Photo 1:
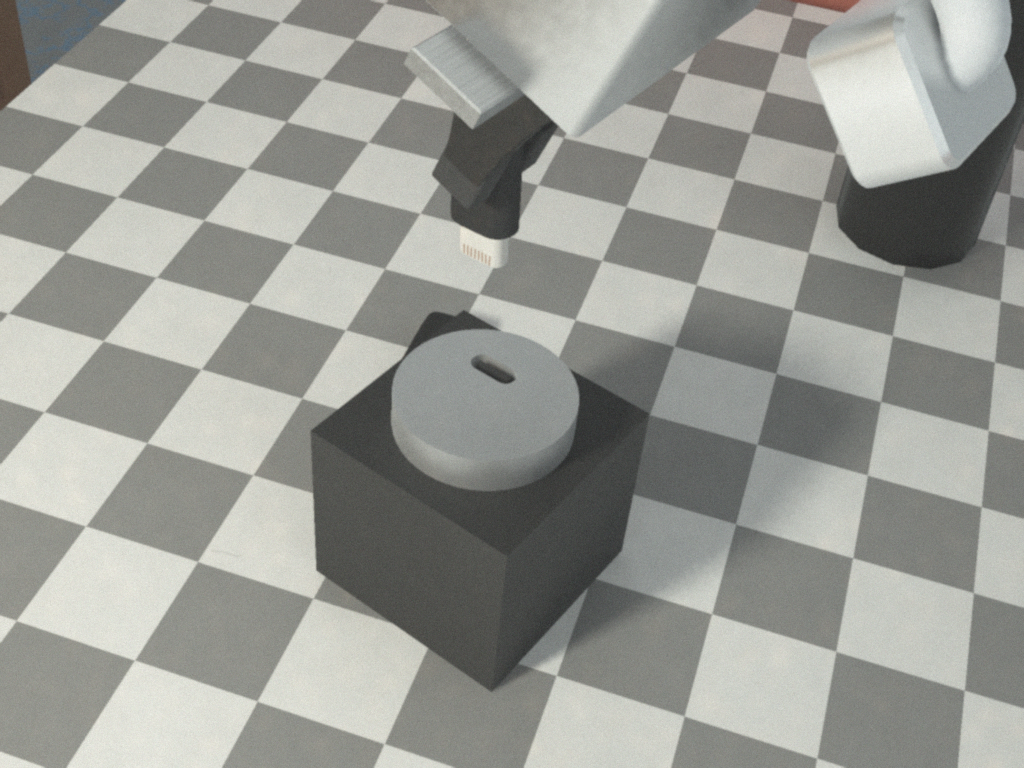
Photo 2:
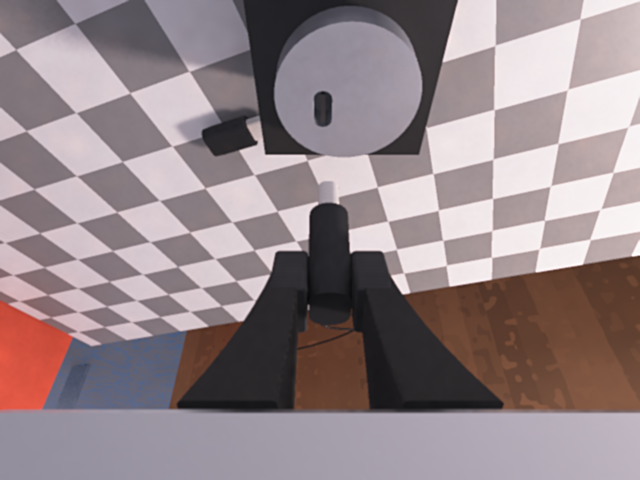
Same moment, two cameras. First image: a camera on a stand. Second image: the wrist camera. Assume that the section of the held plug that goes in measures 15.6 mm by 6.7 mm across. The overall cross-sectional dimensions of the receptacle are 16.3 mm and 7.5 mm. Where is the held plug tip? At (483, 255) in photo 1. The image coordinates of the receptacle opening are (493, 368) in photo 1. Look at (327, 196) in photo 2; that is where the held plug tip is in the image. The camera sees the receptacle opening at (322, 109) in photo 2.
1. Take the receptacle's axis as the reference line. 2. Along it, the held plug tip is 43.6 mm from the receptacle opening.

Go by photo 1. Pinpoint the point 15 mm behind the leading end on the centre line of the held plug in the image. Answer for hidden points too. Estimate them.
(485, 213)
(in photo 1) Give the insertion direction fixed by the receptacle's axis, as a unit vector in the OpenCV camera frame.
[-0.07, 0.72, 0.69]
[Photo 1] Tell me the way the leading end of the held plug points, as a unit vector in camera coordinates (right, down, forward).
[-0.04, 0.74, 0.67]
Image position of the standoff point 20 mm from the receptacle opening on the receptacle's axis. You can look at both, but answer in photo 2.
(323, 140)
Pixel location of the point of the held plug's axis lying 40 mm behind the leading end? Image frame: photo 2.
(329, 299)
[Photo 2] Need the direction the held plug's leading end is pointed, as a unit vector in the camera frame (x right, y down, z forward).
[0.00, -0.81, 0.59]
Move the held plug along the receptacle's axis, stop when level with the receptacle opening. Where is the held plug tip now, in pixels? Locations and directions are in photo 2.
(326, 122)
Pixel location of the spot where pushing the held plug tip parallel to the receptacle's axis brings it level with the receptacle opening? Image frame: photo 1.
(475, 362)
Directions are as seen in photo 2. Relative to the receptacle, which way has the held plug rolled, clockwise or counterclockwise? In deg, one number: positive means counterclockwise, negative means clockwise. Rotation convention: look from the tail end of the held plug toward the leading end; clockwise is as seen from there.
0
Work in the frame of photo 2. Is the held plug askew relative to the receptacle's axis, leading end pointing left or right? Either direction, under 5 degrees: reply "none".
none
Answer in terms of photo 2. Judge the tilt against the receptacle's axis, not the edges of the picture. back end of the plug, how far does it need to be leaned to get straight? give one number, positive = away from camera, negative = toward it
-2°
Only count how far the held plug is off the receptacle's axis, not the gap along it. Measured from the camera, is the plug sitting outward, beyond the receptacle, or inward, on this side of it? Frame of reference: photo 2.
Outward
